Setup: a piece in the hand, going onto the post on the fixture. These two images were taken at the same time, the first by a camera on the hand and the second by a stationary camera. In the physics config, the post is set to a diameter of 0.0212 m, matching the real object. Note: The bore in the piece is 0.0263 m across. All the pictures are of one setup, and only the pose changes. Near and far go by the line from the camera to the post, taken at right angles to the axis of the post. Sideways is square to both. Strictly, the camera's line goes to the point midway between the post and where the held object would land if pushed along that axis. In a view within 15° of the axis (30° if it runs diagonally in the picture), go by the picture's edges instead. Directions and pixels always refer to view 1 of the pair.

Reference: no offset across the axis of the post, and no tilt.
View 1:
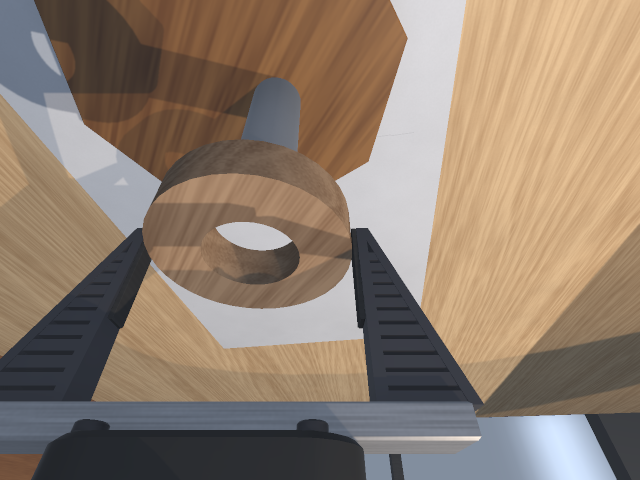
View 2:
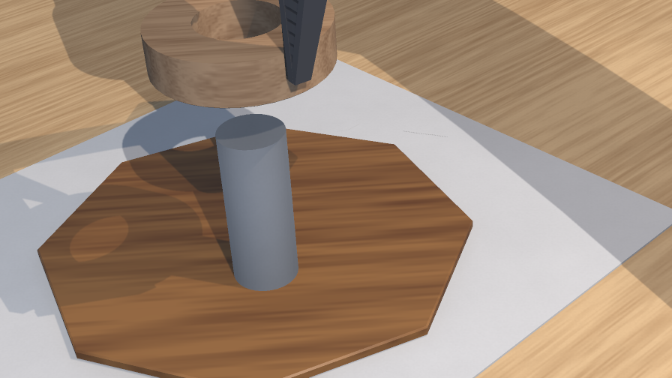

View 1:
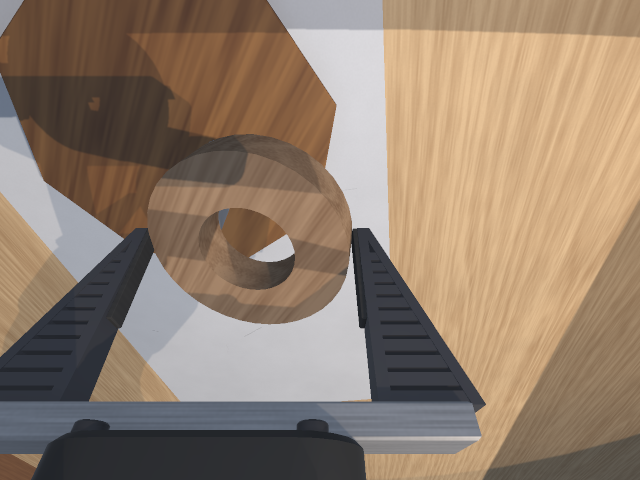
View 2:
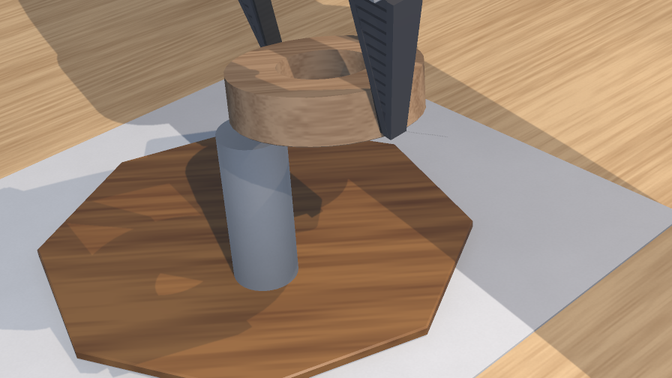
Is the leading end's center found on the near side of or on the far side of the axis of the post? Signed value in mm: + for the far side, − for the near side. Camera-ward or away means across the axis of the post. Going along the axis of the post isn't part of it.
-21.6
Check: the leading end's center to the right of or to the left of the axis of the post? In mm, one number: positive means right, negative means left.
20.7
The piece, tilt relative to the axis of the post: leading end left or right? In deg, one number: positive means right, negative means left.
10
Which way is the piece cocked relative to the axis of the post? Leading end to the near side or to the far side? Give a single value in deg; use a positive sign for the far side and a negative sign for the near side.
0
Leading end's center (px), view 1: [261, 226]

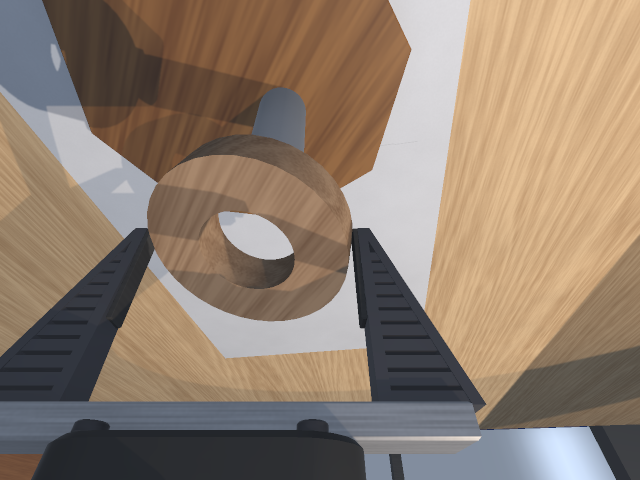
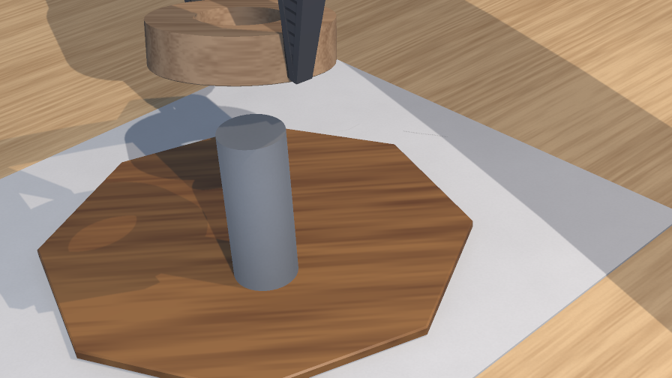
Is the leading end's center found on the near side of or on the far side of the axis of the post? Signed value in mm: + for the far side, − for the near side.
-0.2
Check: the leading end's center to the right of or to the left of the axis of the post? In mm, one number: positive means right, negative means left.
-1.2
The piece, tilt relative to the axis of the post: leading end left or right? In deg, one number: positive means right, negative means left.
11
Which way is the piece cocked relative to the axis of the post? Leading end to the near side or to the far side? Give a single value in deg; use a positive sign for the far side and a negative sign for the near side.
7
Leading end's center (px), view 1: [261, 225]

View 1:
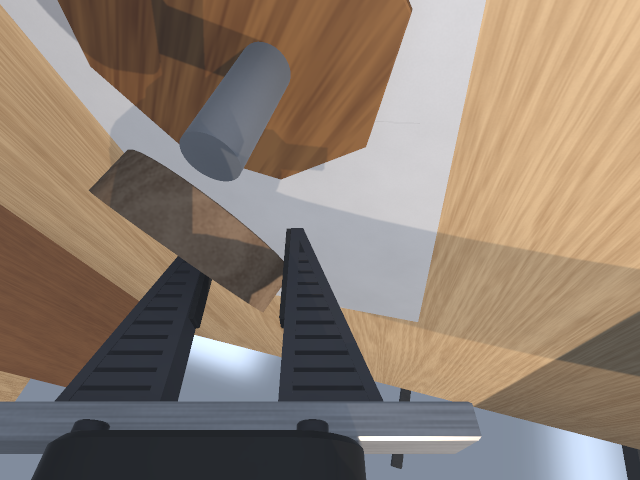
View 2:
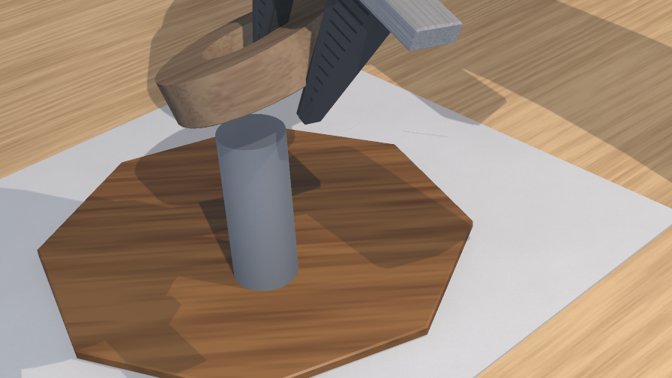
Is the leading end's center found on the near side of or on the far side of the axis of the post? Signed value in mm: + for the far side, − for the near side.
-6.8
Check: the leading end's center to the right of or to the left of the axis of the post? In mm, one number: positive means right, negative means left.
9.7
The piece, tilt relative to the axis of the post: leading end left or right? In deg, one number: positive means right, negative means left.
9
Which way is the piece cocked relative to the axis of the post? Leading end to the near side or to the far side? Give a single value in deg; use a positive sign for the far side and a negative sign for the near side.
-21
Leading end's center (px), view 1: [214, 218]
